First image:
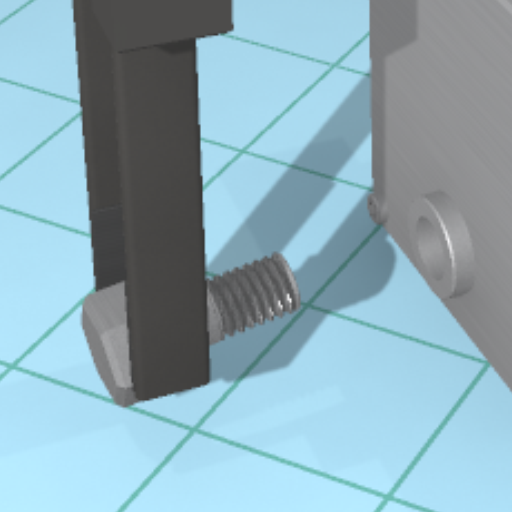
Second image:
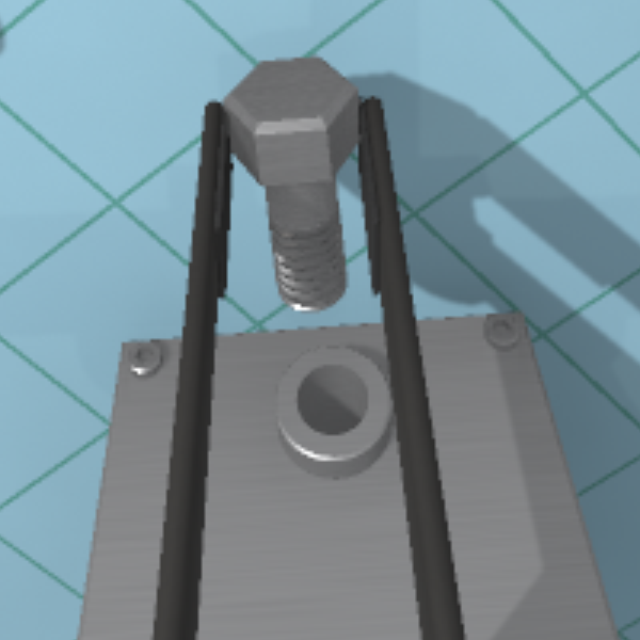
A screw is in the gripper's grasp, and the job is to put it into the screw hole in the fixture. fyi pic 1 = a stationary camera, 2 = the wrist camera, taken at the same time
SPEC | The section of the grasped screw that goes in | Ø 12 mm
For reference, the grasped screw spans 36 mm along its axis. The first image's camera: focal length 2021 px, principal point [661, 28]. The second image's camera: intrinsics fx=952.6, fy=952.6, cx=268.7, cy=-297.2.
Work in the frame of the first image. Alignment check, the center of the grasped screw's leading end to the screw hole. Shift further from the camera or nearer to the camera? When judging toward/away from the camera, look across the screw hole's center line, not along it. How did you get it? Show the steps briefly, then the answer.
The first image: leading end at [288, 280], screw hole at [430, 248]
The second image: leading end at [312, 285], screw hole at [332, 398]
Let g be the gap along the axis, d the offset away from the first image's camera, and s the offset downward in the first image
s ≈ -1.8 mm
In the first image it looks 26.7 mm out along the axis: 0.94 g + 0.34 d = 26.7
In the second image it looks -1.6 mm across the axis (right is positive): 0.78 d - 0.63 s = -1.6
Solving: g = 29.7 mm, d = -3.5 mm
Final answer: Further
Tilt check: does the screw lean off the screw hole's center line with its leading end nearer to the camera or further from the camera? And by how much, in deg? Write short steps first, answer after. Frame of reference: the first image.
If it were straight, the screw would be seen about 74° from end-on
It's seen about 76° from end-on
Its rear end leans 76 - 74 = 2° further from the camera, so its leading end points nearer to the camera
Final answer: Nearer, 2°
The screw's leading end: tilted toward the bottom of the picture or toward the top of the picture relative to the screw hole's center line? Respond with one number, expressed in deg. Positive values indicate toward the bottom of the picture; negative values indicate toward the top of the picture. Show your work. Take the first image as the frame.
Leading end at [288, 280]
30 mm back along its center line: [133, 341]
If it were straight, that would be at [130, 328]
The difference has a component of 13.4 px toward the bottom of the picture
At about 5.6 px/mm, that's 13.4 / 5.6 = 2.4 mm
Its rear end leans asin(2.4 / 30) = 5° that way, so its leading end points toward the top of the picture
Final answer: -5
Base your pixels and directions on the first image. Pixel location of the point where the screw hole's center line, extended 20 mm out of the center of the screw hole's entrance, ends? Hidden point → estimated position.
[334, 277]
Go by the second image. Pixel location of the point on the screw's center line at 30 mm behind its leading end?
[293, 123]
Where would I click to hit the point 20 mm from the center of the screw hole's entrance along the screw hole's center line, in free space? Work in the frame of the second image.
[324, 310]
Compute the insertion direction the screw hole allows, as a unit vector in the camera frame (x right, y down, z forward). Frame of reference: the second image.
[0.09, 0.96, 0.28]
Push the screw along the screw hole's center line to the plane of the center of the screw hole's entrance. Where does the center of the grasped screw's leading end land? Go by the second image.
[325, 419]
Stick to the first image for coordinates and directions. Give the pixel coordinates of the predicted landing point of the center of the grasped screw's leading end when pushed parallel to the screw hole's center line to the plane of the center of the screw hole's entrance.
[433, 237]
